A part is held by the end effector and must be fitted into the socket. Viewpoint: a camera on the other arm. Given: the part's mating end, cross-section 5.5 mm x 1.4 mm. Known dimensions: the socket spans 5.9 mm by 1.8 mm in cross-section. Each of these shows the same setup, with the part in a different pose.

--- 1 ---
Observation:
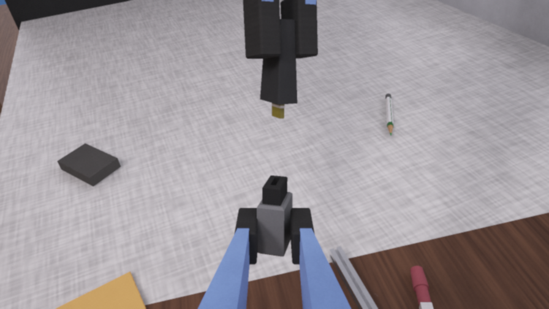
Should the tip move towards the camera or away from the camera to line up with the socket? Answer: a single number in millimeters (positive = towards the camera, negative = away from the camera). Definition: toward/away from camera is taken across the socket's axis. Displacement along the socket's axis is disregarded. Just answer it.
3.1

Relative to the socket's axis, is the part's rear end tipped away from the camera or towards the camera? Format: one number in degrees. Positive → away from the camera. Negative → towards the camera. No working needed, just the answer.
5

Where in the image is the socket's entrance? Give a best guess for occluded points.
(275, 181)

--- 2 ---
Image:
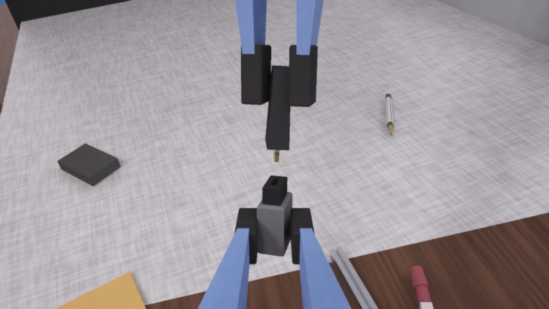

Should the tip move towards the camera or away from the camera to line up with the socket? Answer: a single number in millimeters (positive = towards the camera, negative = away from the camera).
1.2

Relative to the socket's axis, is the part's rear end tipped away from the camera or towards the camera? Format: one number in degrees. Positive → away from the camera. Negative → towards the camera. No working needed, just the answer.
3

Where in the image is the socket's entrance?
(275, 181)

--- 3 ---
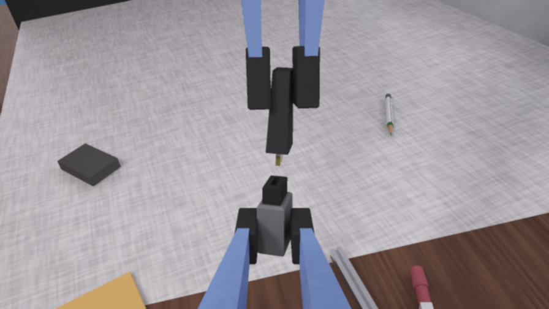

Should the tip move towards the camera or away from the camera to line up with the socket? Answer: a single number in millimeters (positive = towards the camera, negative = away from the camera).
-1.7

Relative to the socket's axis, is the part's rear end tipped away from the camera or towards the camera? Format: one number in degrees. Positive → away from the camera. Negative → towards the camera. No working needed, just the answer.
2

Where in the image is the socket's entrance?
(275, 181)

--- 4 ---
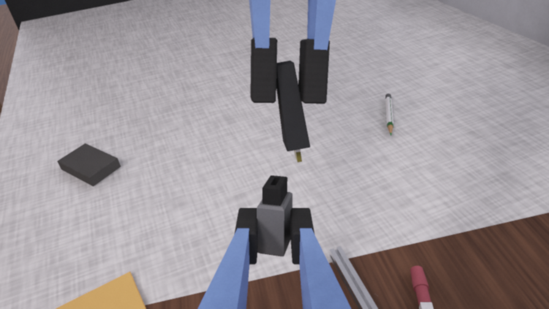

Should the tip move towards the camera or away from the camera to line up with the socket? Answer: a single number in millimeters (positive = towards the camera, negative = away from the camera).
-5.0

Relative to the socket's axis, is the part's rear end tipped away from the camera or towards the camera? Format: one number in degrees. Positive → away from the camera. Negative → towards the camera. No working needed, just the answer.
2

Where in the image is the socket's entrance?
(275, 181)

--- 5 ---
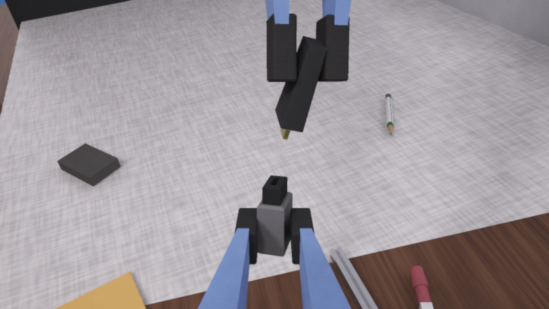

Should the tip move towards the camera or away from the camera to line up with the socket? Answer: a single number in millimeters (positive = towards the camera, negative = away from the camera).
-2.8

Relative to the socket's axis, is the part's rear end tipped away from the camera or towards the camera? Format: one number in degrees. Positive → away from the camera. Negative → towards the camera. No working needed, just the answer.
-9

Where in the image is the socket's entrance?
(275, 181)

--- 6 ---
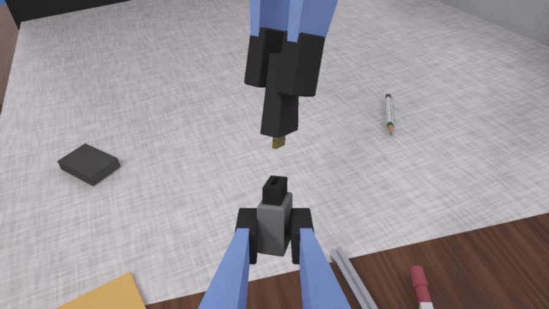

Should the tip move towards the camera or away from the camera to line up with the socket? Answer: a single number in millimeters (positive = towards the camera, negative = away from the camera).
1.9

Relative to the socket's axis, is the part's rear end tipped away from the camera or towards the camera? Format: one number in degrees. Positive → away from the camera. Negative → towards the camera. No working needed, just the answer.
0

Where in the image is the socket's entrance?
(275, 181)
